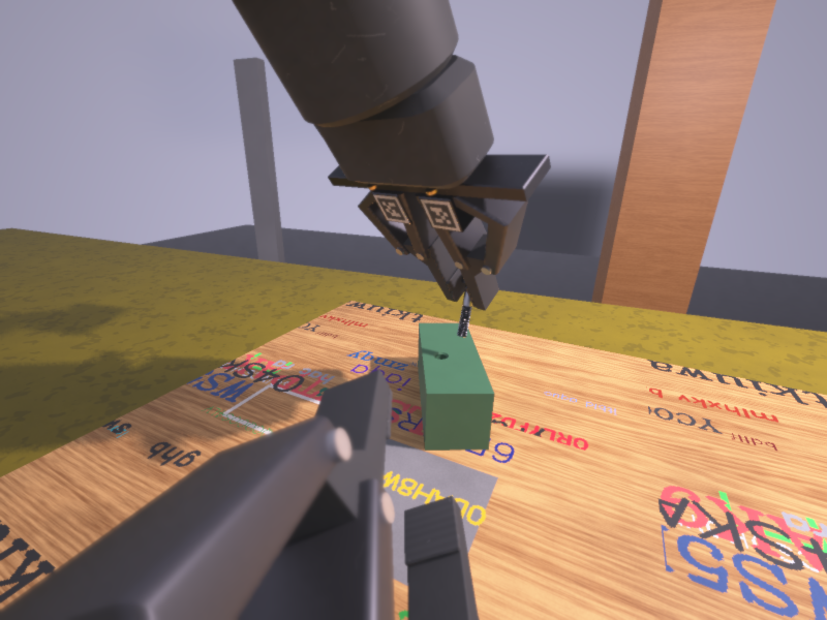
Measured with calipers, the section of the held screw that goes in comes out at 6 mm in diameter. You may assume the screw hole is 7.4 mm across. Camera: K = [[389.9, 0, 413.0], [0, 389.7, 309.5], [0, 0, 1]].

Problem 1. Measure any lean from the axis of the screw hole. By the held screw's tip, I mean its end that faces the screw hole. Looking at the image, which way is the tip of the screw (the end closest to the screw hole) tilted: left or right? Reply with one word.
left
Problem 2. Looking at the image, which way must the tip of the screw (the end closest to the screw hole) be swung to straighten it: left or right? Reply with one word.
right
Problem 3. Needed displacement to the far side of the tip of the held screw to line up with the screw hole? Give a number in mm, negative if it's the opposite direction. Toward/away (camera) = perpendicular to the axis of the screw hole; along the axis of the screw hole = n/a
0
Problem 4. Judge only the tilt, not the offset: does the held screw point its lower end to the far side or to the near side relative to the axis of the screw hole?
Near side
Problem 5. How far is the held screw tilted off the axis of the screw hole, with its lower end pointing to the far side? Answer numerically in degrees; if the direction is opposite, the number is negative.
-10
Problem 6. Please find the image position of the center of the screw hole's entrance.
(440, 355)
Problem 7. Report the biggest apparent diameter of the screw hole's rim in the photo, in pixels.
13
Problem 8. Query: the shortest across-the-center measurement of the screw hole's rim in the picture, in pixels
6
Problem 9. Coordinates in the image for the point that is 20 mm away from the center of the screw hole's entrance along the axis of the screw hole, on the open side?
(442, 324)
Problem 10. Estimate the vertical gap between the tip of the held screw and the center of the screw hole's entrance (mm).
14
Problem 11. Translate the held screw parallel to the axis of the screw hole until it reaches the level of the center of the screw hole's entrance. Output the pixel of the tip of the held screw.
(460, 357)
